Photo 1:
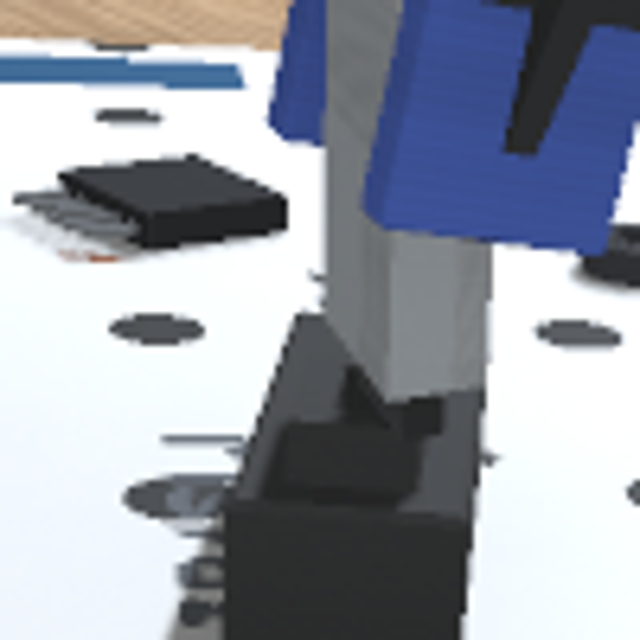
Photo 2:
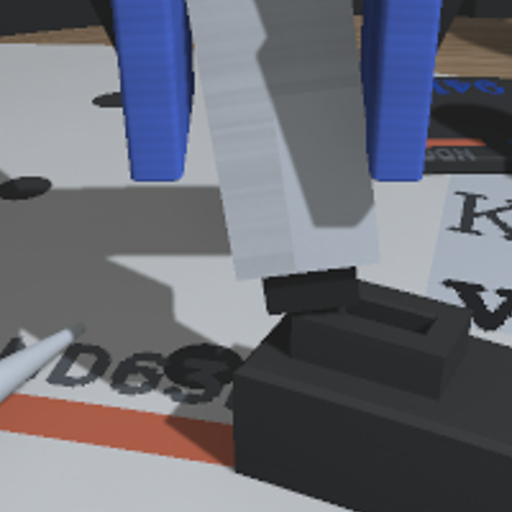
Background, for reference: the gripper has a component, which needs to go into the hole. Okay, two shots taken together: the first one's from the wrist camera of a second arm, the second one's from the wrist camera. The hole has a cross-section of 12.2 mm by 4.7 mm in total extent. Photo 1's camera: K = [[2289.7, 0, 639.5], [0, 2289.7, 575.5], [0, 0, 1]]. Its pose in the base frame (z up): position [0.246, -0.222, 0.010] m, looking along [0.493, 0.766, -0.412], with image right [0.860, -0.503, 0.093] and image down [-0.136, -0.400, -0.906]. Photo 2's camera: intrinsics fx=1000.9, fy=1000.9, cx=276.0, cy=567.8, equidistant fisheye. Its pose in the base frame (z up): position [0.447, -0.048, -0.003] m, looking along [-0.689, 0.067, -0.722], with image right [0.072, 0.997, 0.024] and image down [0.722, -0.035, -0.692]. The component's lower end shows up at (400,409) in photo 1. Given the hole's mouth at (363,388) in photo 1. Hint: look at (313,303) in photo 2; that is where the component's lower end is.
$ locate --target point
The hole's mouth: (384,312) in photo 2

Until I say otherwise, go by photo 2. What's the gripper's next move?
Tilt the component's top 10° right and 4° closer to the camera, pivoting on its tip. Roll it 26° clockwise, as seen from its top. Move the component 9 mm right and 1 mm farther from the camera. Then guide it straight in.
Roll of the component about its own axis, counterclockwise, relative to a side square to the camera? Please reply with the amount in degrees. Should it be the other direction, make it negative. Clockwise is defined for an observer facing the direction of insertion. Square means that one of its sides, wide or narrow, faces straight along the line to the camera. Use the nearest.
-1
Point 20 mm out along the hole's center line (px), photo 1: (372,194)
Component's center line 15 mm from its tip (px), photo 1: (405,271)
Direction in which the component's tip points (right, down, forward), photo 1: [-0.09, 0.82, 0.57]
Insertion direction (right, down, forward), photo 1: [-0.09, 0.91, 0.41]
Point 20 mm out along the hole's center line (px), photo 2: (398,171)
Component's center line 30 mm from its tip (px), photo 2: (281,76)
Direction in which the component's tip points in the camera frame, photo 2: [0.14, 0.74, 0.66]
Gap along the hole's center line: 1 mm
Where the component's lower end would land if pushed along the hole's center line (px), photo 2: (312,311)
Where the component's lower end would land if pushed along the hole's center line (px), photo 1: (399,421)
